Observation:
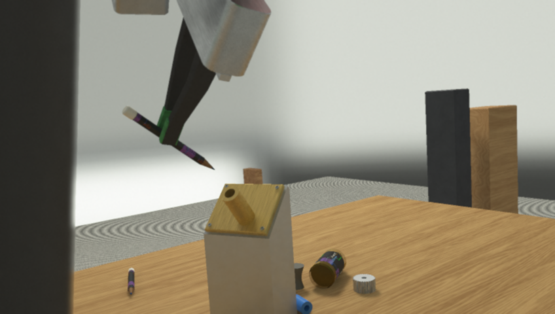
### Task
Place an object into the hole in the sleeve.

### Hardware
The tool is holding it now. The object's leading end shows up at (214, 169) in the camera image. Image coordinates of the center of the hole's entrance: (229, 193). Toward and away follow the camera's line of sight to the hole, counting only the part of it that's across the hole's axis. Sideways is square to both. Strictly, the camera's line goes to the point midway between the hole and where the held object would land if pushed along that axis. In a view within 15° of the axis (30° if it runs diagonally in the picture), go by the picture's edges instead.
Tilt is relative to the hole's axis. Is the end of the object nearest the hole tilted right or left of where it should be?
right
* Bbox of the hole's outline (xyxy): [224, 188, 235, 197]
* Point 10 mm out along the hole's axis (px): (225, 187)
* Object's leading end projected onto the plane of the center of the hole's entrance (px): (230, 192)
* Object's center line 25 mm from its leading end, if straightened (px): (203, 153)
